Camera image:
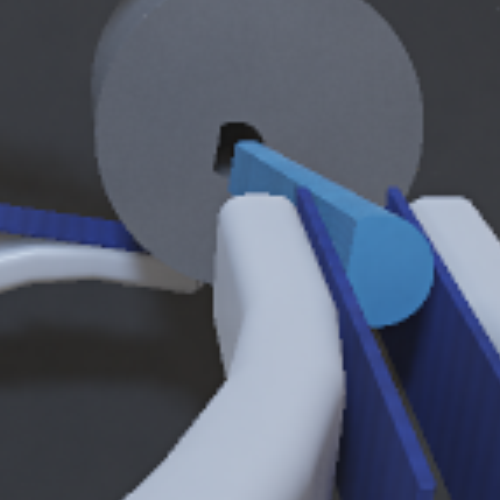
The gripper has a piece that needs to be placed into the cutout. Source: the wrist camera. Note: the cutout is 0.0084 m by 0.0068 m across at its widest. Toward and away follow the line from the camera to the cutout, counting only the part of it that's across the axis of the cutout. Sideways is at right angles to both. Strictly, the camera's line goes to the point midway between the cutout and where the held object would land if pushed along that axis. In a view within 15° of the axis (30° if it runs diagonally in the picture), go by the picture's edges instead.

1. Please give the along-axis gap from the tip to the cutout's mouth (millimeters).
14.0 mm
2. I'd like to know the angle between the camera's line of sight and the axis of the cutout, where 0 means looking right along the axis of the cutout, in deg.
17.0°
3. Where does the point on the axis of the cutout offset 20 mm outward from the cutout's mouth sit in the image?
[255, 192]
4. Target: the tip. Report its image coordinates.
[247, 169]
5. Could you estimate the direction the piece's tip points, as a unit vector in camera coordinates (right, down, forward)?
[0.00, -0.08, 1.00]
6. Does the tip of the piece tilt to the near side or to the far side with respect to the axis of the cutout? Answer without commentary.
Far side
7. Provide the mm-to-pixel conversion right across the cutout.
7.1
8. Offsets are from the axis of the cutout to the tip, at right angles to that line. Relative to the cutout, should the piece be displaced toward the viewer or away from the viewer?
Away from the viewer
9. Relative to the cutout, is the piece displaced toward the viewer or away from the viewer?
Toward the viewer
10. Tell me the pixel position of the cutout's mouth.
[235, 150]
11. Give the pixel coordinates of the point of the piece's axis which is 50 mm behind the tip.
[304, 213]
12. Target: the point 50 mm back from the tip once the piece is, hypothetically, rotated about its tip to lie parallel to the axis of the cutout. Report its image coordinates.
[320, 319]
